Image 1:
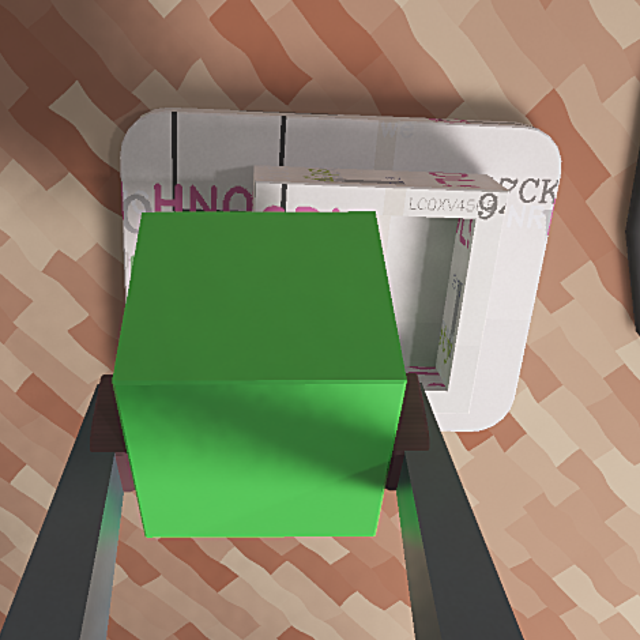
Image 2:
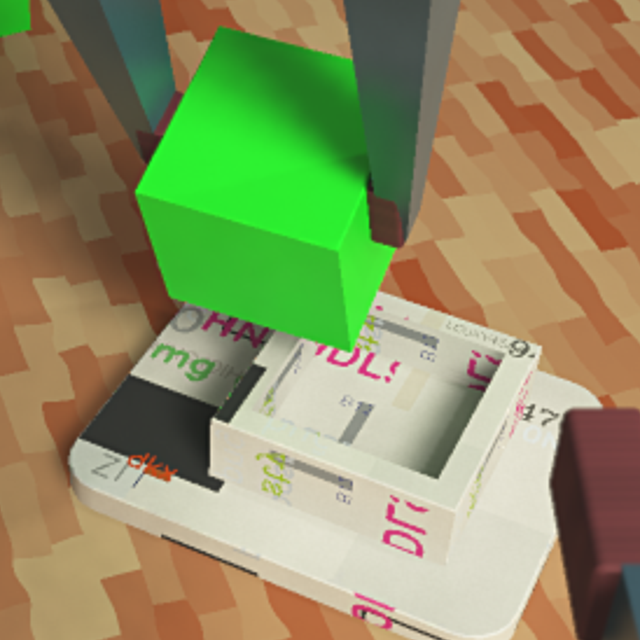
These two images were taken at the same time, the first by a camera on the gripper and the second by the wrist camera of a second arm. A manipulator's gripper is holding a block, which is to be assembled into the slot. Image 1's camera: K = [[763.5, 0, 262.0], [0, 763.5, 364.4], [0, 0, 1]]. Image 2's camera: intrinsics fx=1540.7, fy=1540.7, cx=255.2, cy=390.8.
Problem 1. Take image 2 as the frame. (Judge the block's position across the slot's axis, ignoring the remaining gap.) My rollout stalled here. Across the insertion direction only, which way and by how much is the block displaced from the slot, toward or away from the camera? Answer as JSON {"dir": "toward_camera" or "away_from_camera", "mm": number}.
{"dir": "away_from_camera", "mm": 17.9}
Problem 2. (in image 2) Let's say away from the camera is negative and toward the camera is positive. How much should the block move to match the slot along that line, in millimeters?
+17.9 mm
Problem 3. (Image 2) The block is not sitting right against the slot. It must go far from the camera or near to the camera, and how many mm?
Near to the camera, by 17.9 mm.
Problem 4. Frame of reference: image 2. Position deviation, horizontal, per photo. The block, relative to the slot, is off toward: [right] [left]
Left
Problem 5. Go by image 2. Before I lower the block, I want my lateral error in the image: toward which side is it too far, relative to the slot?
The left.
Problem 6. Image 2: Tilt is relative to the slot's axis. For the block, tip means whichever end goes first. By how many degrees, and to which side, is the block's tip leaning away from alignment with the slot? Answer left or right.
7 degrees, right
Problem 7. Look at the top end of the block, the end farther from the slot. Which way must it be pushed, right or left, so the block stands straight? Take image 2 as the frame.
Right
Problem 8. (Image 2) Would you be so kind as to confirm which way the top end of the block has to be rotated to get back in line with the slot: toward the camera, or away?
Away
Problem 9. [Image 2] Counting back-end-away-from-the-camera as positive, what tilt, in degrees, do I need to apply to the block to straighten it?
20 degrees
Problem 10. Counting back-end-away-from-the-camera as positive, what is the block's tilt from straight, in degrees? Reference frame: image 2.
-20 degrees
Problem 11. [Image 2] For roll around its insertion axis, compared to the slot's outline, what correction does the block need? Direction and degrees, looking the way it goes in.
Clockwise 3°
